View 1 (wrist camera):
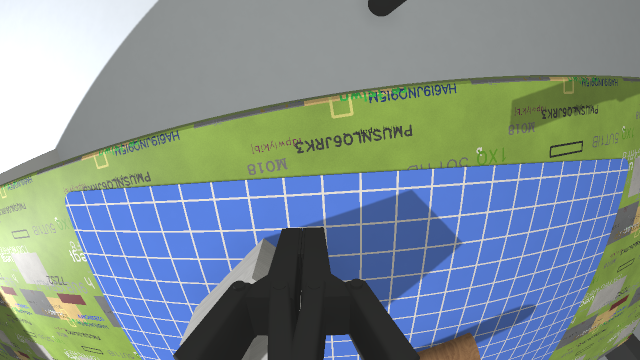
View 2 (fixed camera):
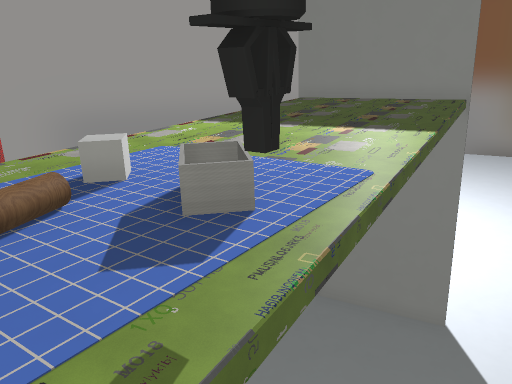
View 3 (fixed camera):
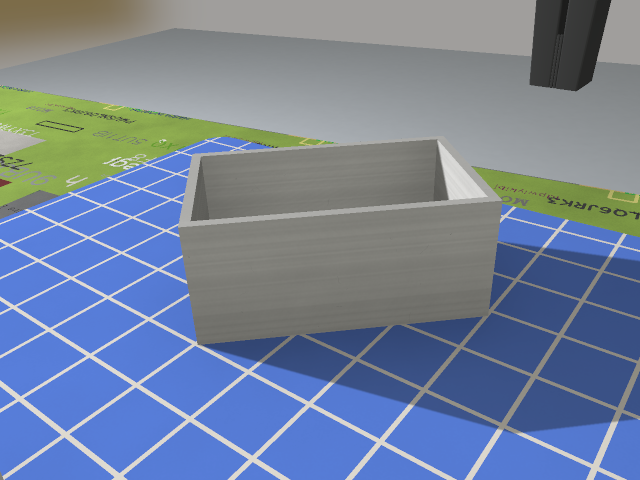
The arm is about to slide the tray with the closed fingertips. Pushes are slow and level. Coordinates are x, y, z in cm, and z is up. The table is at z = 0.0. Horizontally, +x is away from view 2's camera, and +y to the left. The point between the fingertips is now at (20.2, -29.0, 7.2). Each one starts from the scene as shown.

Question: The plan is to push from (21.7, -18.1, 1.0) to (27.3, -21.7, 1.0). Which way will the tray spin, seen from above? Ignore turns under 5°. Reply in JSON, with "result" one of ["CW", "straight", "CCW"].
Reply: {"result": "CCW"}

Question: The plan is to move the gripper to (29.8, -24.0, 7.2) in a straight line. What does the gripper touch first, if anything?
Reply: Nothing

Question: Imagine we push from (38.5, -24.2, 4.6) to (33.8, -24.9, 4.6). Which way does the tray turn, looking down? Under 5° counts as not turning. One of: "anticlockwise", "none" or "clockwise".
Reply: clockwise

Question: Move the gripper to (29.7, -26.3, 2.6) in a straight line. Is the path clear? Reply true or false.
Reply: false

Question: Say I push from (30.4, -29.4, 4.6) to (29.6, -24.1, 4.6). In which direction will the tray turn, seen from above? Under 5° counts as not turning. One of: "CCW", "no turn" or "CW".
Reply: CW

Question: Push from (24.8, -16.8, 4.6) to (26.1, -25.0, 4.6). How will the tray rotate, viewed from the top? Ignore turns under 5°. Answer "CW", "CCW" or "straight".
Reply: CCW

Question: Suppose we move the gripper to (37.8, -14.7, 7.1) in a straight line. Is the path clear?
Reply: Yes.

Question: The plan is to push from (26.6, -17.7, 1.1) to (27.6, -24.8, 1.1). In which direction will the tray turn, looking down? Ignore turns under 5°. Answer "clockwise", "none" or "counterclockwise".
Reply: counterclockwise

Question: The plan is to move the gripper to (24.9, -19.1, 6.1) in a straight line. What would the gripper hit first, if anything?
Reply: Nothing

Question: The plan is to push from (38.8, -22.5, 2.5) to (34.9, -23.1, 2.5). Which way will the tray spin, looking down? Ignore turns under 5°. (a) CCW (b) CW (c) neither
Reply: c

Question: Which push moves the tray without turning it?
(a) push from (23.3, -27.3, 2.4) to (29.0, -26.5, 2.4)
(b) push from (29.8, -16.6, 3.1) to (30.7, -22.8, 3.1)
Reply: (b)

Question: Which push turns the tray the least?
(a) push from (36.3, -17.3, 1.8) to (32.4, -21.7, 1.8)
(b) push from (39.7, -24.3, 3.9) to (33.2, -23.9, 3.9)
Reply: (b)
